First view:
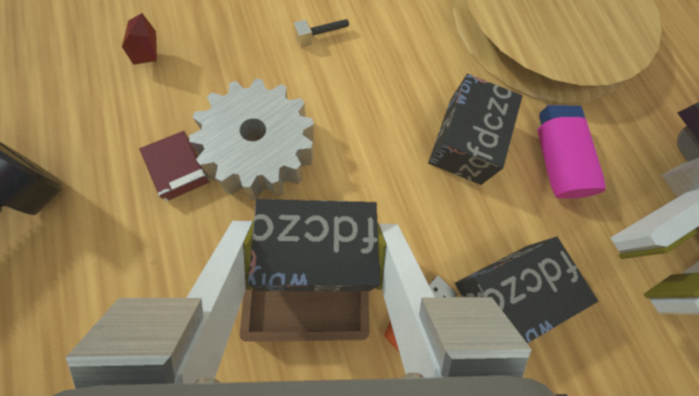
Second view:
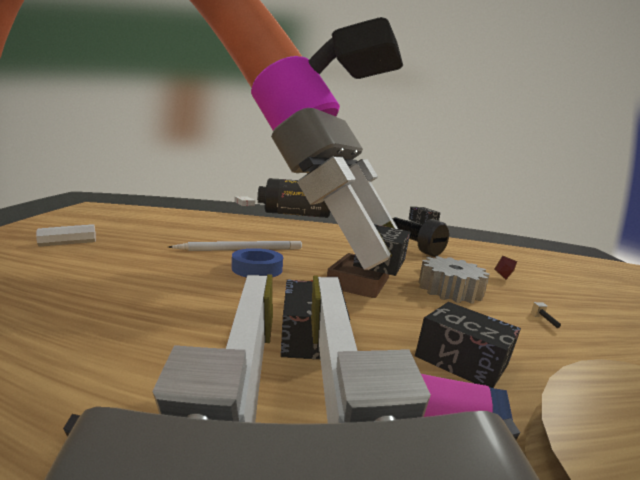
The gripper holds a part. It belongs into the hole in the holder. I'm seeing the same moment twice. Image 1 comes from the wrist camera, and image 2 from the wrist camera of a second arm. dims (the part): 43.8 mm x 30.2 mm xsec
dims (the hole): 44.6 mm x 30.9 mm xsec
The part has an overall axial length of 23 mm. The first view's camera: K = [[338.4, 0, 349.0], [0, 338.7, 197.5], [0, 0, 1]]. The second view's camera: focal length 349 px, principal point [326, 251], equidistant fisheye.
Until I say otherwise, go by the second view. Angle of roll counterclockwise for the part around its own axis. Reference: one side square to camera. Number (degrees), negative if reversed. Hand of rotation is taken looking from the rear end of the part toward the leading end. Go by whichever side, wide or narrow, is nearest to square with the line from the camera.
-9
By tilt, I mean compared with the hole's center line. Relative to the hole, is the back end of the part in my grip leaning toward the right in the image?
Yes
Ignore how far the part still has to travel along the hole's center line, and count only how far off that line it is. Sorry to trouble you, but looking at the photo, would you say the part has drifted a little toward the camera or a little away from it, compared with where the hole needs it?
toward
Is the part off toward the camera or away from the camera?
toward the camera
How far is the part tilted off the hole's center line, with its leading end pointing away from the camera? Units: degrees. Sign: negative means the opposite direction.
1
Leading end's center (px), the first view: [316, 253]
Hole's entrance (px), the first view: [307, 291]
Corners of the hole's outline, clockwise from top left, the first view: [255, 253], [360, 254], [361, 331], [248, 332]
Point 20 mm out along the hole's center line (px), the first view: [305, 288]
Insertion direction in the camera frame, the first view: [-0.09, 0.31, 0.94]
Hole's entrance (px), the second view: [361, 265]
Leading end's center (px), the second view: [380, 262]
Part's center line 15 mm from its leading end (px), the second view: [384, 243]
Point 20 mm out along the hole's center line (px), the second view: [365, 239]
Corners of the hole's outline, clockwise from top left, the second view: [332, 269], [350, 254], [387, 261], [374, 278]
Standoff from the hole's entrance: 6.0 mm
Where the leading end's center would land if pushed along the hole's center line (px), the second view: [379, 270]
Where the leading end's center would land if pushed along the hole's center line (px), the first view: [316, 255]
